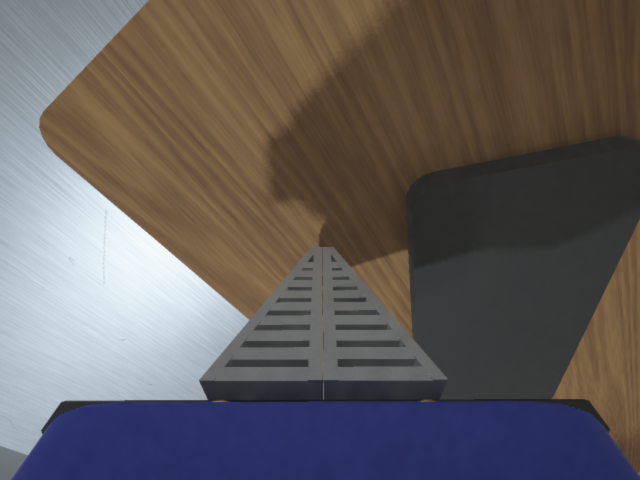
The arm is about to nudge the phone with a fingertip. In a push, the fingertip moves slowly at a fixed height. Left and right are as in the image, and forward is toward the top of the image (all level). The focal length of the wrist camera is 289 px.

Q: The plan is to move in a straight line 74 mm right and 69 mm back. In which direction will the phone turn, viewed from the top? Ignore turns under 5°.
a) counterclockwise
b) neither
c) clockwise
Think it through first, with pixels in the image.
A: The push goes from (322, 265) to (472, 373).
In the image, it goes mostly right.
The center of mass is at (496, 320).
The push's line passes below the center of mass.
Pushing right, below the center of mass, turns it counterclockwise.
Answer: a

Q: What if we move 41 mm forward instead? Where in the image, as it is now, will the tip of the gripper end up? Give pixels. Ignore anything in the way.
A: (323, 151)
